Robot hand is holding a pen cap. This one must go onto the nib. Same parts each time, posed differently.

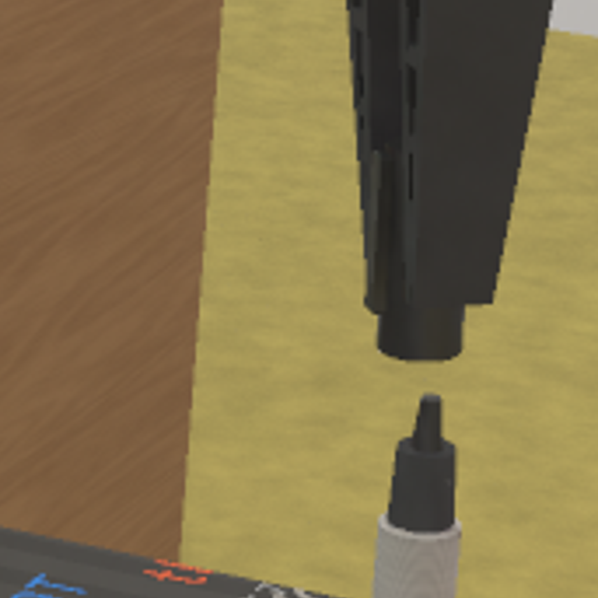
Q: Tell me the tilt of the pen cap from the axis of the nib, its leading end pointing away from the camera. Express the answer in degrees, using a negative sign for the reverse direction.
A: -1
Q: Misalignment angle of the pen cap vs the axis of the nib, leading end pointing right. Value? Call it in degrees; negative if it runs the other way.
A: 2
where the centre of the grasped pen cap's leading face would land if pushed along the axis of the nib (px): (415, 394)
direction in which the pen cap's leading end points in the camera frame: [-0.06, 0.99, 0.13]

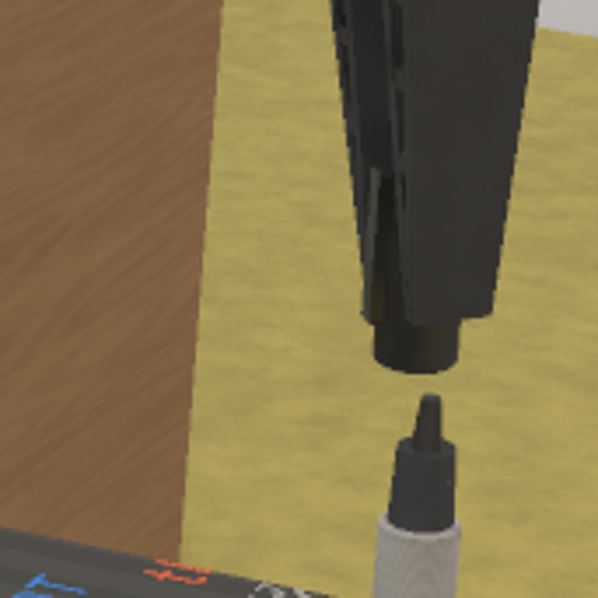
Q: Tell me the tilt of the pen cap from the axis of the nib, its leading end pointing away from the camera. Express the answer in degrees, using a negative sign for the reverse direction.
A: 5
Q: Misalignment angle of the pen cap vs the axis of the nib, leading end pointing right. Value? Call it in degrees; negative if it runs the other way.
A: 1
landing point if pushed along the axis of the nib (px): (412, 389)
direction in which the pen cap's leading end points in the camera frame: [-0.08, 0.97, 0.24]

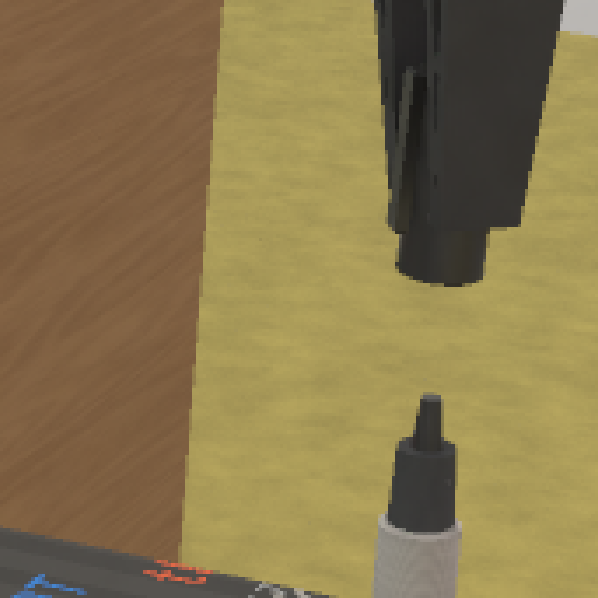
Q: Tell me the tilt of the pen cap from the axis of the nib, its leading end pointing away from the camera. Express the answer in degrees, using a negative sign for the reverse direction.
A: 0
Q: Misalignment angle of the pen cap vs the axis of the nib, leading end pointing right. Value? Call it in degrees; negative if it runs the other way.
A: -2
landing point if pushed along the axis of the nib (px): (426, 415)
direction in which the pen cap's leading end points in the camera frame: [-0.12, 0.98, 0.15]

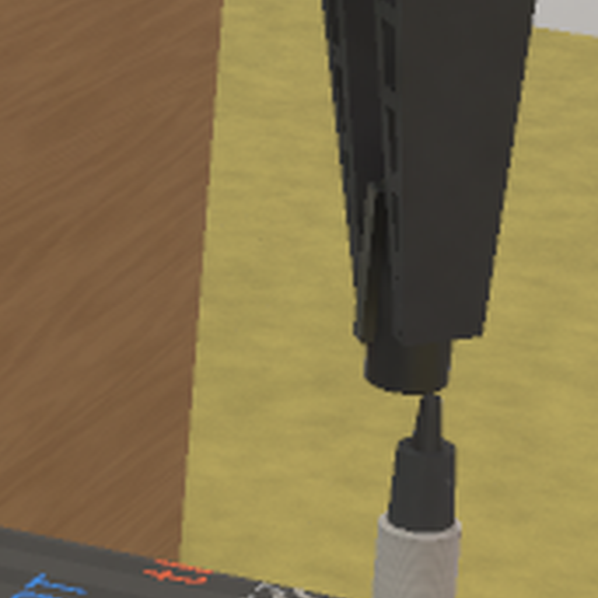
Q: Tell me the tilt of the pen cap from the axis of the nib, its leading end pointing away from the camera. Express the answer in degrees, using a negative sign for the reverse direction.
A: 2
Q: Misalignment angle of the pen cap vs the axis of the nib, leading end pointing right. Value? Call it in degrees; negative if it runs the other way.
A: -1
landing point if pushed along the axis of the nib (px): (404, 391)
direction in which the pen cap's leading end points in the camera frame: [-0.10, 0.98, 0.19]

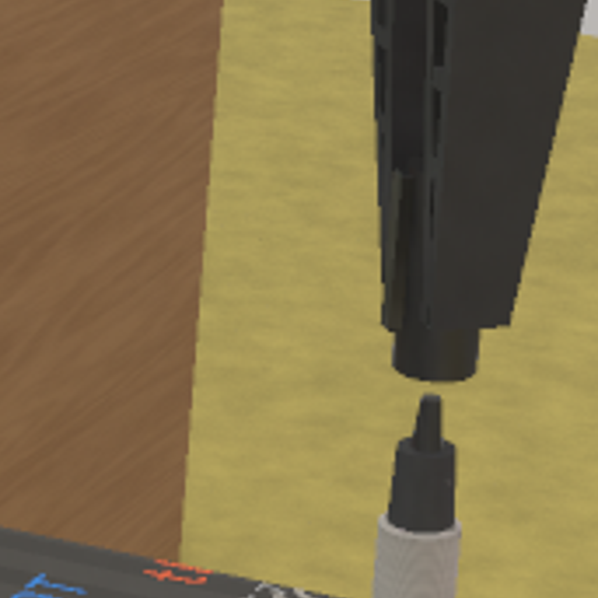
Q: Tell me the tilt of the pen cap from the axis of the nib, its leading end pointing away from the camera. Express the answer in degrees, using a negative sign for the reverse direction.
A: 0
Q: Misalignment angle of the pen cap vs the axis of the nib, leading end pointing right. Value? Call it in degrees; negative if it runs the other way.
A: 0
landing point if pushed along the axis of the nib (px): (431, 397)
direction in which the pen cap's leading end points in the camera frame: [-0.09, 0.98, 0.15]

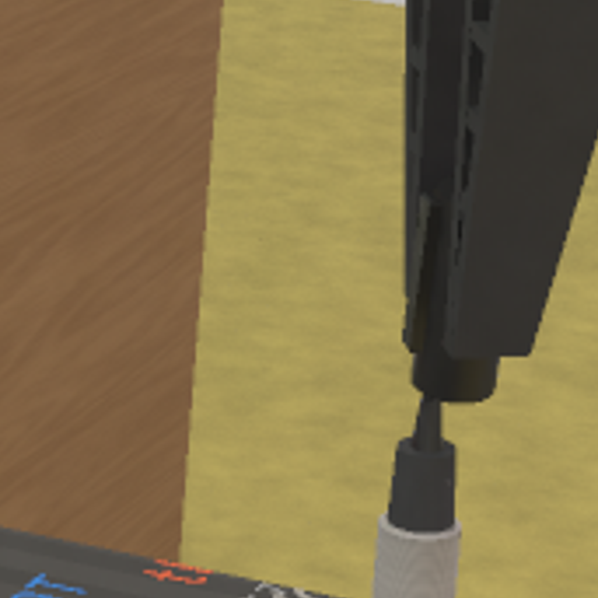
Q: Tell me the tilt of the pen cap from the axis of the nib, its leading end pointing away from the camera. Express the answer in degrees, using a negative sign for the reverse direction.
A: 6
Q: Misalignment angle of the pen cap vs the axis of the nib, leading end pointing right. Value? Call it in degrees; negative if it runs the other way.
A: -3
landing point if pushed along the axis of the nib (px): (451, 394)
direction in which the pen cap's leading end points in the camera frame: [-0.13, 0.96, 0.25]

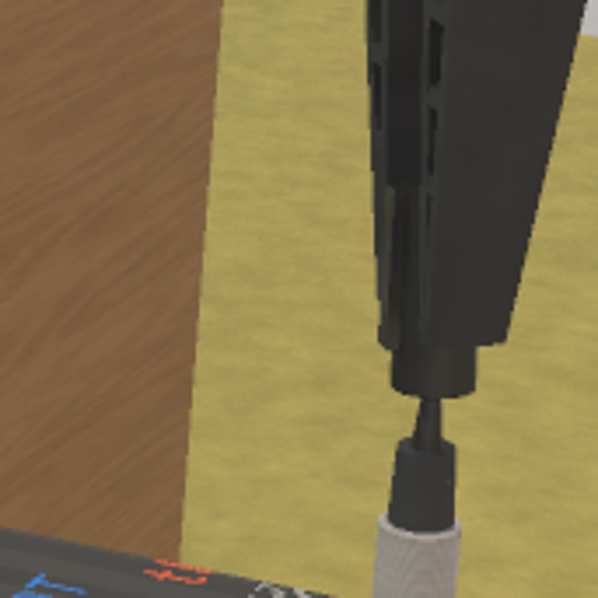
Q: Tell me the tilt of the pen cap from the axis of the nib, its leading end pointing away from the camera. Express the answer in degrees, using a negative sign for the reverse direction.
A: -4
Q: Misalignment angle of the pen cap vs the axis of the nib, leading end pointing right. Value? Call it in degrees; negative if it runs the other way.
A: 2
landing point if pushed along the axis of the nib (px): (431, 397)
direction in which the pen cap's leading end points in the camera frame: [-0.06, 0.99, 0.09]

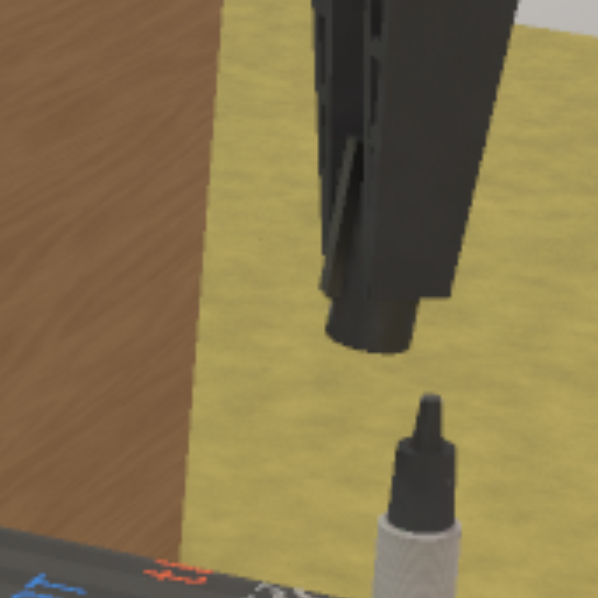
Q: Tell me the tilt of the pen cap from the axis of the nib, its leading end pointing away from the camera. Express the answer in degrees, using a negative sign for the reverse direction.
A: -2
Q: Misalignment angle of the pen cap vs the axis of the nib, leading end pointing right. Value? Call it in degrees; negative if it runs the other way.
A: -6
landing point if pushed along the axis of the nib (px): (362, 401)
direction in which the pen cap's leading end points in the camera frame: [-0.19, 0.98, 0.11]
